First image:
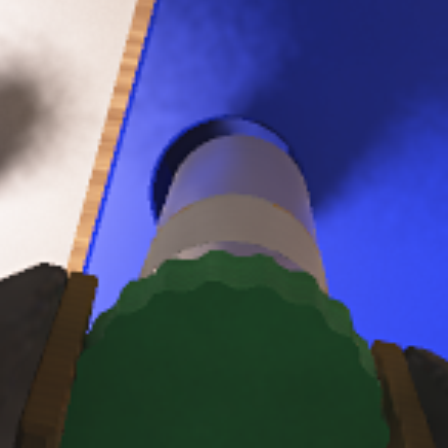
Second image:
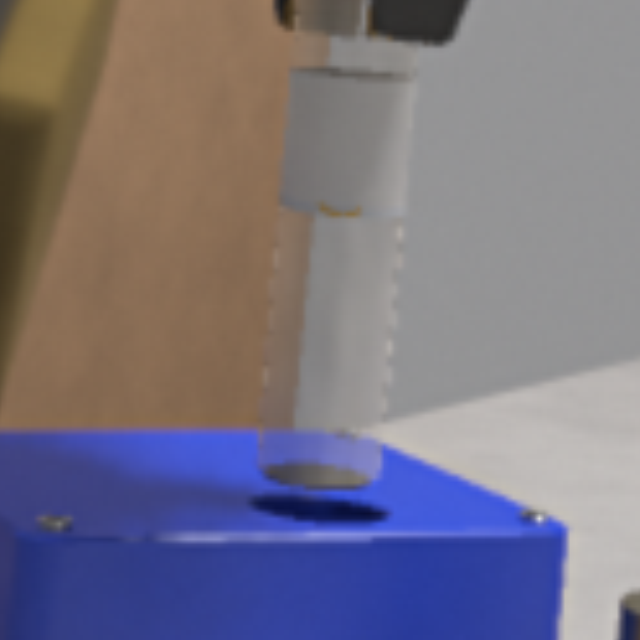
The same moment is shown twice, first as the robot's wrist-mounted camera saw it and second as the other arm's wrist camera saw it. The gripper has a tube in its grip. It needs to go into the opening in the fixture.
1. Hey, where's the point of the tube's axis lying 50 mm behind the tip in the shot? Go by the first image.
(231, 317)
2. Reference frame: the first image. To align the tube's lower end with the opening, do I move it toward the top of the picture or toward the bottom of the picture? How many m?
Up, 0.0001 m
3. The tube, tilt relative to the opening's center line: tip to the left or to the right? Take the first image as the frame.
Right
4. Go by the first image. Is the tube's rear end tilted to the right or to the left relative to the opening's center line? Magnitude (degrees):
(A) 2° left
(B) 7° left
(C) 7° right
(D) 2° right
A
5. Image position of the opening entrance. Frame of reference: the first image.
(228, 195)
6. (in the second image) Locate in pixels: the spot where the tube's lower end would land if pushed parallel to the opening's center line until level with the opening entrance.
(314, 505)
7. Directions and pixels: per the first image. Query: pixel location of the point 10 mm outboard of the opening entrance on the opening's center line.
(229, 214)
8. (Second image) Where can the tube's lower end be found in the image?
(317, 476)
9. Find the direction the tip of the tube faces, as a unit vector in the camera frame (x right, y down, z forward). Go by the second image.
[-0.09, 1.00, 0.04]
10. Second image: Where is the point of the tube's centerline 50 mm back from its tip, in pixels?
(348, 131)
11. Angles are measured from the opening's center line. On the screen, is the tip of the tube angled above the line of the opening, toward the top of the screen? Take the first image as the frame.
No
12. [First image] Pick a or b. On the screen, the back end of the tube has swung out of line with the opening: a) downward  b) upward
b
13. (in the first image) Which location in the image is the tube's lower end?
(238, 204)
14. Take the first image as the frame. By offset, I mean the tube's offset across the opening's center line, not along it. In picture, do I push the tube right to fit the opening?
No
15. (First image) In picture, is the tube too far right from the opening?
Yes
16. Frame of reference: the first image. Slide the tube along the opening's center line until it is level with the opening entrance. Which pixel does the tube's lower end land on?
(237, 196)
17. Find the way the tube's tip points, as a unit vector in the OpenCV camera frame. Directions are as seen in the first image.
[0.03, -0.33, 0.94]
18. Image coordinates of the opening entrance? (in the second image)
(319, 507)
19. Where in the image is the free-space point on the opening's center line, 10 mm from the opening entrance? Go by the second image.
(326, 438)
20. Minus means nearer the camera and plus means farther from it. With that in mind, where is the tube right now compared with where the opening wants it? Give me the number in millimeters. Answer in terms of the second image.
+1.0 mm
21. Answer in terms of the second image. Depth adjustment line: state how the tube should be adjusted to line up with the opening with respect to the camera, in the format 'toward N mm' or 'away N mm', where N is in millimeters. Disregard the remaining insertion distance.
toward 1.0 mm
